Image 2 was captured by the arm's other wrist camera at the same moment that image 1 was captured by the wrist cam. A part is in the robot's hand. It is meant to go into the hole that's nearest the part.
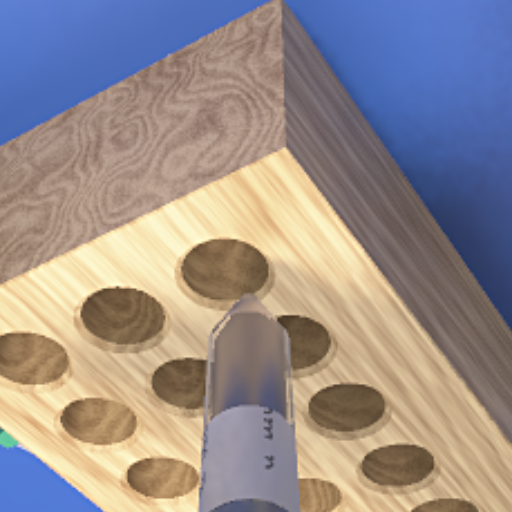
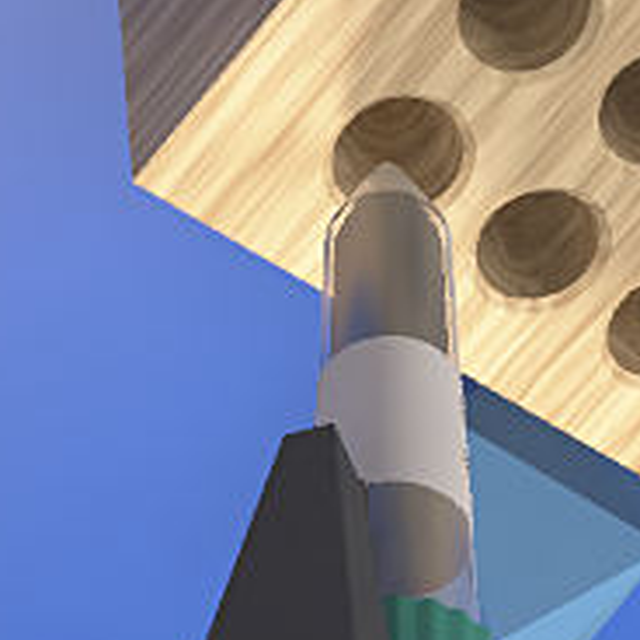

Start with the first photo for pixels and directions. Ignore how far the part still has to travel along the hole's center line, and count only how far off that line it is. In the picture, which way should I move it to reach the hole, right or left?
left
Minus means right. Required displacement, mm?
4 mm
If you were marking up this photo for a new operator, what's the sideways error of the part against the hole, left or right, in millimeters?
Right, 4 mm
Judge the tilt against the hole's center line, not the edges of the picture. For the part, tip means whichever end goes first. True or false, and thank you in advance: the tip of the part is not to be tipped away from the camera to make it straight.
True
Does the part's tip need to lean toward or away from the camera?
It needs to lean toward the camera.
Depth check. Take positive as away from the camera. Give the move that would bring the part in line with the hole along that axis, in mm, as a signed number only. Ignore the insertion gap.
+2
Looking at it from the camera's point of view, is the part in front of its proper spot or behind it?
front
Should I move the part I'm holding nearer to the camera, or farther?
I should move it farther.
